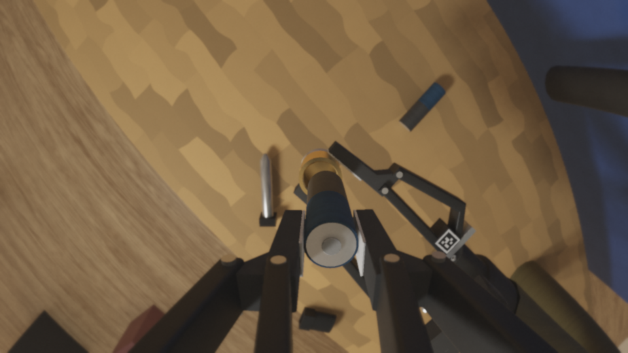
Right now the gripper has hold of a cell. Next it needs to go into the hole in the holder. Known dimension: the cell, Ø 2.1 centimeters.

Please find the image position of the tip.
(325, 187)
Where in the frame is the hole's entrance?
(320, 178)
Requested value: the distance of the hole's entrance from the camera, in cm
19.9 cm
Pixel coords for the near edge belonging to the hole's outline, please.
(319, 162)
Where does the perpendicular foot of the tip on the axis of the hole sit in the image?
(321, 187)
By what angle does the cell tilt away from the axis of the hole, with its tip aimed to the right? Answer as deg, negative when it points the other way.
0
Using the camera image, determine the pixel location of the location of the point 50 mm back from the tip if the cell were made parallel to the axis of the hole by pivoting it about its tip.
(329, 223)
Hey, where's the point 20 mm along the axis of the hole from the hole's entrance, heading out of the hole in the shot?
(321, 188)
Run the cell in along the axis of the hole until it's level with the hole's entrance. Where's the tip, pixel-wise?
(324, 178)
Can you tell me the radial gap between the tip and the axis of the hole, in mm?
2.8 mm
